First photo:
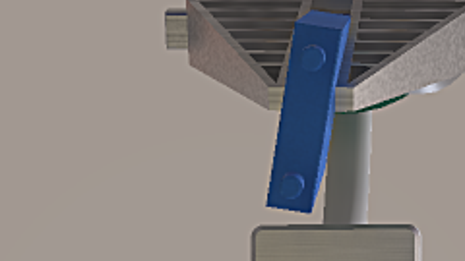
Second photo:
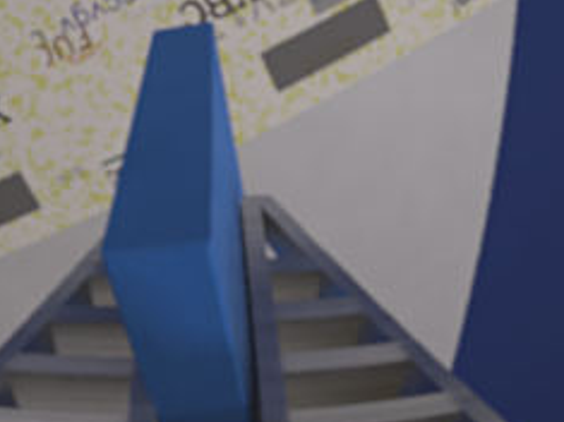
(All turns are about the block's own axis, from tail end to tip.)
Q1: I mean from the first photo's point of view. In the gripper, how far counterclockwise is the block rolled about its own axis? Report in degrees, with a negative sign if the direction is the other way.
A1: -9

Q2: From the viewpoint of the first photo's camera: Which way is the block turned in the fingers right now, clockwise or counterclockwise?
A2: clockwise

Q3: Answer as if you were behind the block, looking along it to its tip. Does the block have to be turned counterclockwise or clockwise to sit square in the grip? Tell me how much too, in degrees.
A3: 9 deg clockwise

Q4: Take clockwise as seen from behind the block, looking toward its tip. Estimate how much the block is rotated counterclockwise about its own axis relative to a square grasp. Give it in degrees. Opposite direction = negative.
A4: 9
